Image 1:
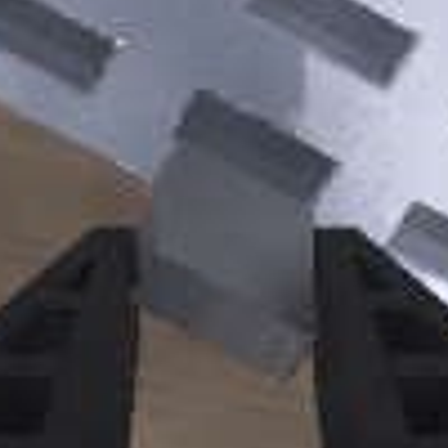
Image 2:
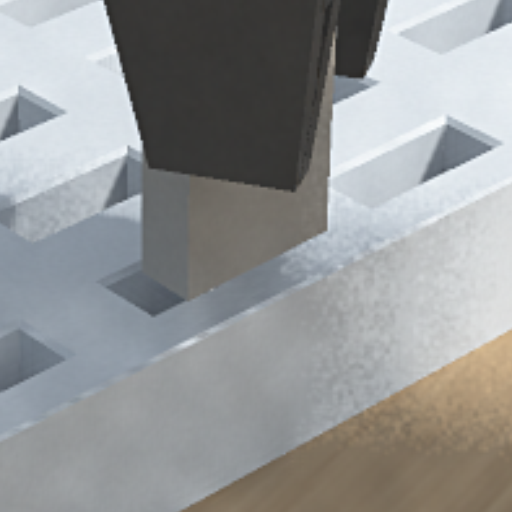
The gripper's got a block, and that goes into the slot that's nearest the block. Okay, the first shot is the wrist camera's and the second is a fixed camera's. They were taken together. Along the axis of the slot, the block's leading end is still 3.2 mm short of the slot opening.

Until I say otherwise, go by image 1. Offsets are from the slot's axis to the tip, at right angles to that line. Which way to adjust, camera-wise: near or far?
Near.
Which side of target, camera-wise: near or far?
Far.
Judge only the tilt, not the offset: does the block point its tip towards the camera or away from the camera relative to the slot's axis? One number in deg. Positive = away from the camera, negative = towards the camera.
-1
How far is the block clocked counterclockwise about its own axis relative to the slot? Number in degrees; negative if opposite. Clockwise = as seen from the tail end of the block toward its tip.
-1
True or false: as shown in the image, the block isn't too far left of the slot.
False
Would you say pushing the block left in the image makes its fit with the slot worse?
Yes
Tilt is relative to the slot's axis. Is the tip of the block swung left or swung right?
It's swung right.
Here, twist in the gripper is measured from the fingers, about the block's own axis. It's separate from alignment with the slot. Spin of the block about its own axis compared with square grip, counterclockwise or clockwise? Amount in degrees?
30 degrees clockwise
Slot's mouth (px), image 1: (254, 151)
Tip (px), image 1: (234, 195)
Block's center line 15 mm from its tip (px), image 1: (228, 255)
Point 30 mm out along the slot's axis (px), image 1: (256, 271)
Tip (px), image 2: (235, 254)
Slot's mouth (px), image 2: (200, 261)
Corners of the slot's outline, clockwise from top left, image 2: (104, 281), (244, 214), (294, 242), (153, 311)
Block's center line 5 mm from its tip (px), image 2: (236, 211)
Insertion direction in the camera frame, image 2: [0.02, 0.83, 0.56]
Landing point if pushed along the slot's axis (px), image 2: (234, 281)
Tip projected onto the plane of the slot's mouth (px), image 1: (234, 184)
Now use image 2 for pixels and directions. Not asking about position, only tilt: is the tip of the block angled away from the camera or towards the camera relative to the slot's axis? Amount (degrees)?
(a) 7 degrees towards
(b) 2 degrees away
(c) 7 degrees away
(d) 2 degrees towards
b
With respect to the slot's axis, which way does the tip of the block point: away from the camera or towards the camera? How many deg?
2 degrees away
